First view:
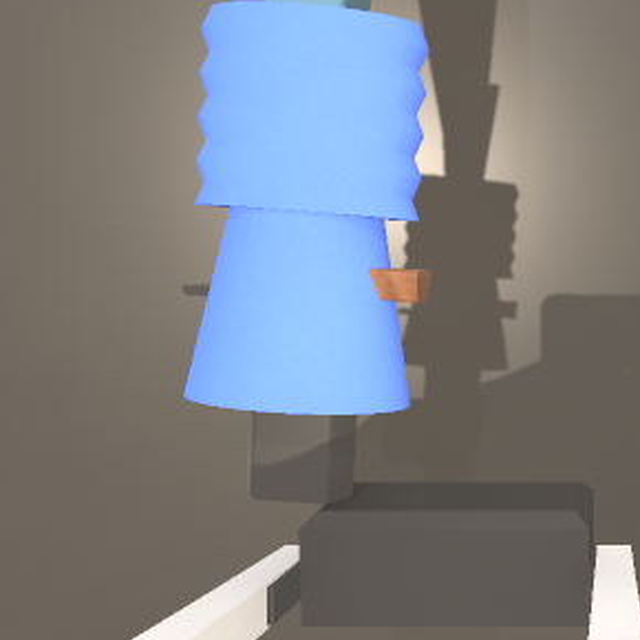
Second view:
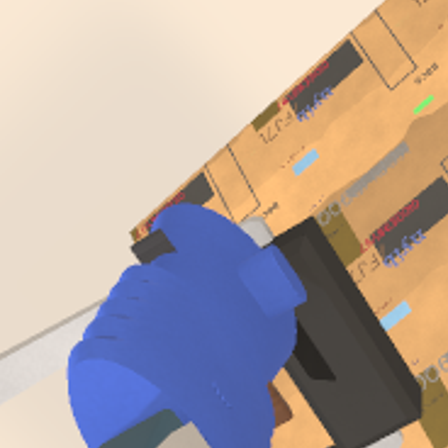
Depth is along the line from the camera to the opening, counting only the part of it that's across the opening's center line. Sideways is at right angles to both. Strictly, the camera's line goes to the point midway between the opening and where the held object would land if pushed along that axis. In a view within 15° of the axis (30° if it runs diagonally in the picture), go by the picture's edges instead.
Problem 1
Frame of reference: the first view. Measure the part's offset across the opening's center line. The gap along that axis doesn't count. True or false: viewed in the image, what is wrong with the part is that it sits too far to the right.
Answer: False
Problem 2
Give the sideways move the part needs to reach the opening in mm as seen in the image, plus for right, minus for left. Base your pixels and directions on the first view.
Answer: +21.5 mm
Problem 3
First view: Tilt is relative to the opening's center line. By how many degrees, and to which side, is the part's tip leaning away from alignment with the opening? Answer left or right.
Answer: 4 degrees, left
